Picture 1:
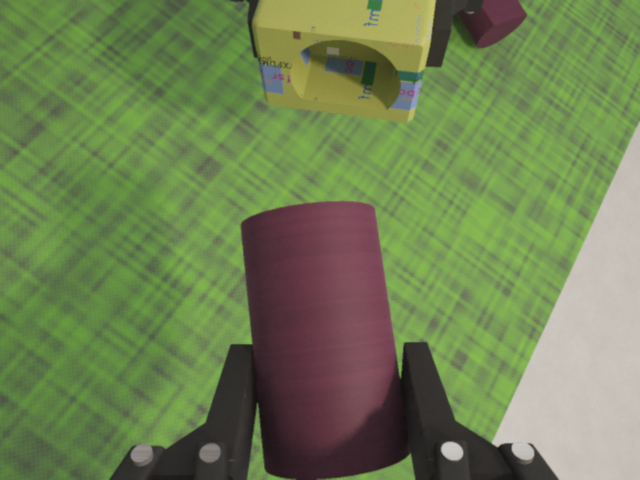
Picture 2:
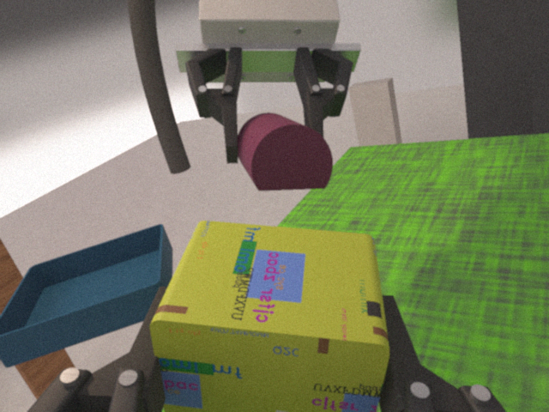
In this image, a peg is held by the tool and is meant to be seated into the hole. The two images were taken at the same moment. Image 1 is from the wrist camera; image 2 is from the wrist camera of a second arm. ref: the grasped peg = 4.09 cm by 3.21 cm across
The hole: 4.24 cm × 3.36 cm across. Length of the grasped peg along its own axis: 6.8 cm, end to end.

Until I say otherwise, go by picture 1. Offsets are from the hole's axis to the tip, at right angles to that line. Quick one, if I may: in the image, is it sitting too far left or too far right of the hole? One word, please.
left
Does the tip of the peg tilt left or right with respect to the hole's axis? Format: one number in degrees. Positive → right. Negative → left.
-19
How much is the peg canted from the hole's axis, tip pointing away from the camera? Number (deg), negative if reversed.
-14
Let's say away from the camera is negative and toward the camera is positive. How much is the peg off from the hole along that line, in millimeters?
+13.5 mm
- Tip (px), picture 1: [308, 218]
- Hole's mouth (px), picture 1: [344, 83]
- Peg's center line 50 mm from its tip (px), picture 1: [328, 388]
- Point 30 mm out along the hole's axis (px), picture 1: [331, 147]
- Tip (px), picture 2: [292, 166]
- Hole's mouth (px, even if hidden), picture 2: [274, 277]
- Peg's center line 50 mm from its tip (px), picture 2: [273, 150]
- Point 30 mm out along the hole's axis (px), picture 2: [282, 231]
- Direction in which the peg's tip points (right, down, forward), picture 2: [0.17, 0.27, -0.95]
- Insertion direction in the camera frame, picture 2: [-0.13, 0.51, -0.85]
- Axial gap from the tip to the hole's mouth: 66.1 mm
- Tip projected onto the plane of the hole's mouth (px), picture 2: [278, 248]
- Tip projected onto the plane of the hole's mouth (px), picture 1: [343, 56]
